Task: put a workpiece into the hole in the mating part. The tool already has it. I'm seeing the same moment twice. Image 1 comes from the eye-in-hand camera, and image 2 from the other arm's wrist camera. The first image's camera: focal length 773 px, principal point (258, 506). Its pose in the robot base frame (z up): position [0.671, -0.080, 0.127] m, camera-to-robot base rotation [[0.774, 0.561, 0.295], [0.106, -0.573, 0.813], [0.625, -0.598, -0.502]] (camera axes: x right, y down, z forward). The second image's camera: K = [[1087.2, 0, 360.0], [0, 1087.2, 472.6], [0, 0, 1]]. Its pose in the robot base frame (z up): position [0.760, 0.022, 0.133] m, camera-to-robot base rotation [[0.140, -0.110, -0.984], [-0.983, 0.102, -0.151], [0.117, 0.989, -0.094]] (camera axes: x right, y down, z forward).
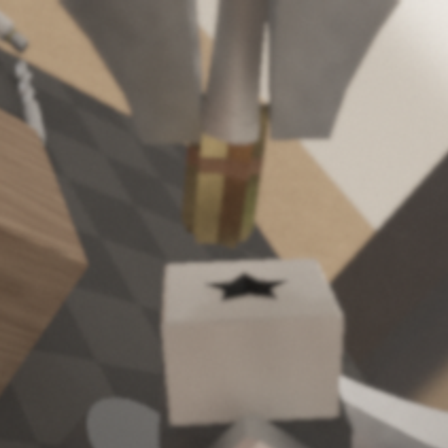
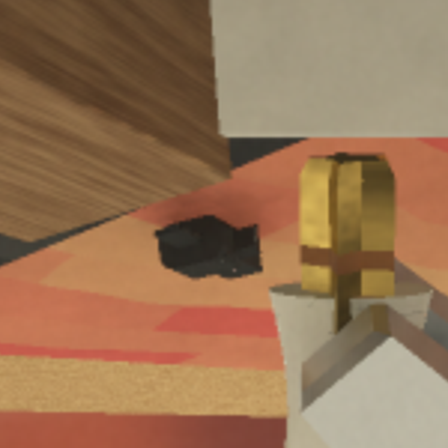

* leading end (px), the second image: (352, 157)

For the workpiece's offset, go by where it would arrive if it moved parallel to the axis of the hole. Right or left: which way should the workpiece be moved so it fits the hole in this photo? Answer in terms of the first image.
right

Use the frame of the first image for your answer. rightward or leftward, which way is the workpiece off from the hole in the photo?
leftward
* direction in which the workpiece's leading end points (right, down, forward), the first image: [-0.15, 0.82, 0.55]
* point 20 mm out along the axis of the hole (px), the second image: (360, 336)
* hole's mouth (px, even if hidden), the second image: (360, 101)

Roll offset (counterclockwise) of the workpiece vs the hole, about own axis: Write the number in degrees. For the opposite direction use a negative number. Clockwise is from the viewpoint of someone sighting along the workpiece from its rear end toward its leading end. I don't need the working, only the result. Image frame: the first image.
-3

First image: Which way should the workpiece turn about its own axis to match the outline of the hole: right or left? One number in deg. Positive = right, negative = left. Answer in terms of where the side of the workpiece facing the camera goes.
3
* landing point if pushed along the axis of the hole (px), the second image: (351, 90)
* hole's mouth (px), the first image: (246, 287)

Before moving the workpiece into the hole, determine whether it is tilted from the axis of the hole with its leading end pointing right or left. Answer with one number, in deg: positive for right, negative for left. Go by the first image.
-9

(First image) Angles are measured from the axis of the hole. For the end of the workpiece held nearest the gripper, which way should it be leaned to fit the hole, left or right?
left
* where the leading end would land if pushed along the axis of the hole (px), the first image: (218, 286)
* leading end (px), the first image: (216, 238)

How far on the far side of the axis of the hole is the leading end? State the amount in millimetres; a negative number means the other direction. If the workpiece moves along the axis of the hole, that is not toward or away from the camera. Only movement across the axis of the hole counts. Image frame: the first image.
0.6
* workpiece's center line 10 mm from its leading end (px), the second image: (351, 278)
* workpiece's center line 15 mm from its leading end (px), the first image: (233, 86)
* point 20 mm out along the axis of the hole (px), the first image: (241, 89)
